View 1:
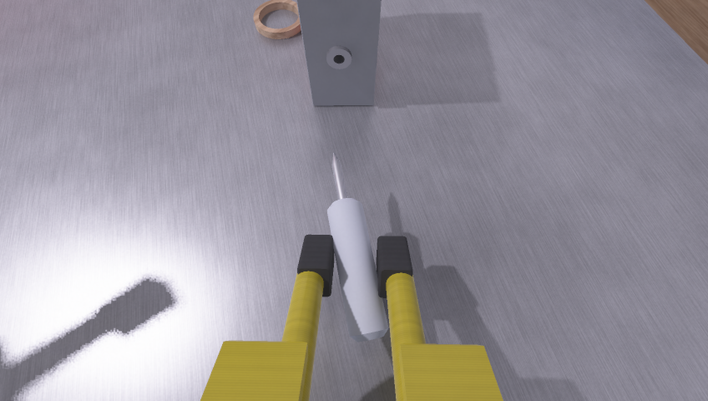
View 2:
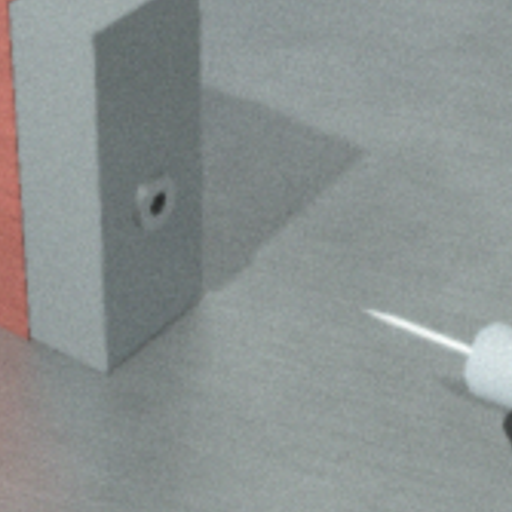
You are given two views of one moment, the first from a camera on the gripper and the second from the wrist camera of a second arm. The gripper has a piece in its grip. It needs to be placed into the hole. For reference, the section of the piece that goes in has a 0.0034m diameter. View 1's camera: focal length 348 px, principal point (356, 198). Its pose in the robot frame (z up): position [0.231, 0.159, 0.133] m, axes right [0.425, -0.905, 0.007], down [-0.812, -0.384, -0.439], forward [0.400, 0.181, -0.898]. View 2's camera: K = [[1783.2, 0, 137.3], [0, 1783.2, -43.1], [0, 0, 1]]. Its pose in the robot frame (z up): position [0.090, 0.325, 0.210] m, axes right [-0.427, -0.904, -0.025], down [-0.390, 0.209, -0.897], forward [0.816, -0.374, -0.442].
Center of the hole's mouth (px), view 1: (339, 59)
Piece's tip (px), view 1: (334, 152)
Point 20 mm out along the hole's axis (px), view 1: (338, 97)
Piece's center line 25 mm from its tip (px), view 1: (346, 219)
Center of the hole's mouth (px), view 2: (158, 203)
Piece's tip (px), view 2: (363, 309)
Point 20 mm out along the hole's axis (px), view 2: (250, 242)
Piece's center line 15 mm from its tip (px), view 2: (450, 343)
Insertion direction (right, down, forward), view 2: [-0.78, -0.26, 0.57]
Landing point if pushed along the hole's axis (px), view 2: (152, 218)
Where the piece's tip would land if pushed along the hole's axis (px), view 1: (335, 63)
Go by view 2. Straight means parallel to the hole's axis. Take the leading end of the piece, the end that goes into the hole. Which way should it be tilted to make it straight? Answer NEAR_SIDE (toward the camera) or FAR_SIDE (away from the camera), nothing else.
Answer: FAR_SIDE
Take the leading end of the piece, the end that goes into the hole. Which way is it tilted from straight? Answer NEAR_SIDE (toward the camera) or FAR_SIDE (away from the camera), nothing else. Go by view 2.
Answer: NEAR_SIDE
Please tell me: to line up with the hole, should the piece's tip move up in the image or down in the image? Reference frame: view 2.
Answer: Up
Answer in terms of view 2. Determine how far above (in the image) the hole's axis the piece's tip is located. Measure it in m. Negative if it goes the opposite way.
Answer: -0.0027
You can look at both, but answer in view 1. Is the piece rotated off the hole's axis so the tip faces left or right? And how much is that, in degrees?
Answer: 11° left
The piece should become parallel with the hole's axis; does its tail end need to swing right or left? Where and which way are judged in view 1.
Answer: Left
